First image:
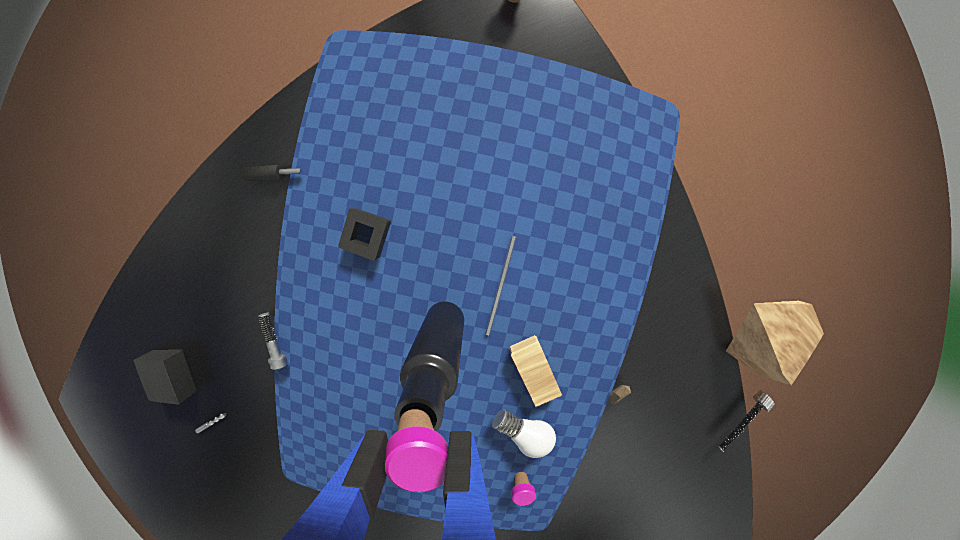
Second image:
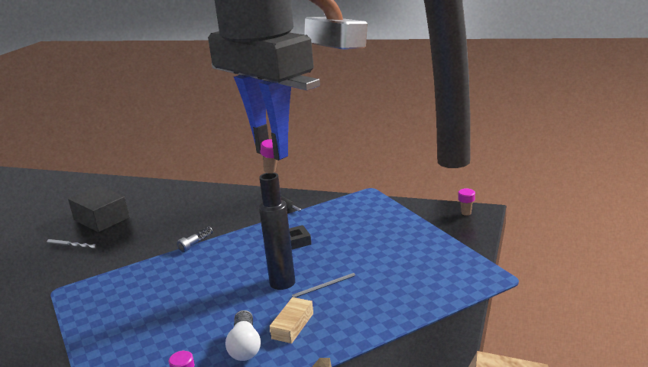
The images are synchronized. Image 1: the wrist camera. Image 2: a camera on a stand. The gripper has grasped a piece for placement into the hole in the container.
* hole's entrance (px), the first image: (418, 418)
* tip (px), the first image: (415, 422)
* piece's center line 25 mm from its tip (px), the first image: (418, 464)
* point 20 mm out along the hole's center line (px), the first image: (409, 451)
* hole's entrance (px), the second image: (268, 176)
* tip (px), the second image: (269, 170)
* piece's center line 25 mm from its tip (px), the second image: (271, 146)
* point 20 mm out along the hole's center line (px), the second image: (266, 156)
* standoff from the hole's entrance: 5.4 mm
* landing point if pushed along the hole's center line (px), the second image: (270, 175)
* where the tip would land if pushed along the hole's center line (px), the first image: (417, 414)

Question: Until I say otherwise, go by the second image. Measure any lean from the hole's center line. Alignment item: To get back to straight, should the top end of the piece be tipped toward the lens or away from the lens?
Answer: The top end should be tipped 6.7° away from the lens.

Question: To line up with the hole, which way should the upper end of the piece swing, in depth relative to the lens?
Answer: Away from the lens

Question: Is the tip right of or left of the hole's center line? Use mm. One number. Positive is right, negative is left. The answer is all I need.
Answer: +1.4

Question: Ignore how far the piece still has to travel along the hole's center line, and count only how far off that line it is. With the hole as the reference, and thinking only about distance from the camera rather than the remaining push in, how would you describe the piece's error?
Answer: Further from the camera than the target

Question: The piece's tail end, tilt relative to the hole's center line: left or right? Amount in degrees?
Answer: right, 9.8 degrees

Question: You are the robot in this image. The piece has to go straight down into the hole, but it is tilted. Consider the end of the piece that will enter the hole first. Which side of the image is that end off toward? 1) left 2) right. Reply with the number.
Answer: 1

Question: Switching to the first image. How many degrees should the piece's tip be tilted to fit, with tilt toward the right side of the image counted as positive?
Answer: 9.2°

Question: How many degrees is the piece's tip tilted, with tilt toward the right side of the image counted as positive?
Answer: -9.2°
